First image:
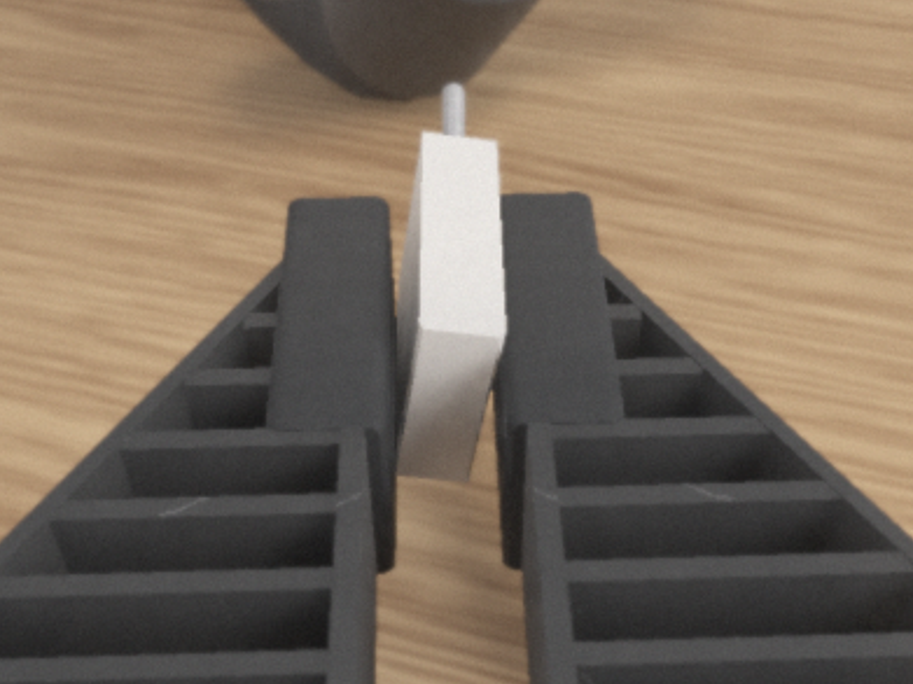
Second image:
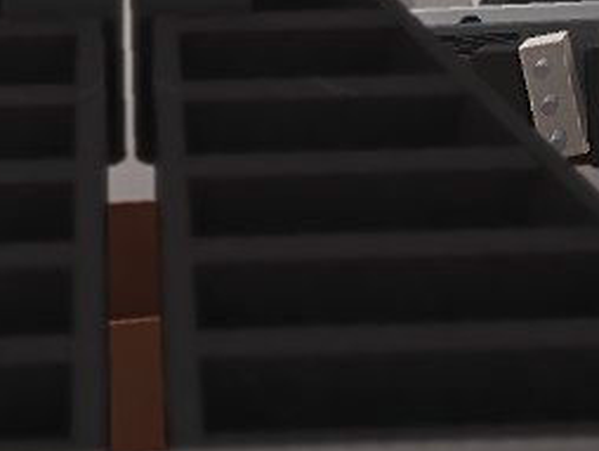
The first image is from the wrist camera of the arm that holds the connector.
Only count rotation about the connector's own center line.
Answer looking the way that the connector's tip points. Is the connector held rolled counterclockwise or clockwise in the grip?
clockwise
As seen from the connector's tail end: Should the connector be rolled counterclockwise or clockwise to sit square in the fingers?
counterclockwise
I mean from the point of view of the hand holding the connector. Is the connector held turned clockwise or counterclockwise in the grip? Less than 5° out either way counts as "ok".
clockwise
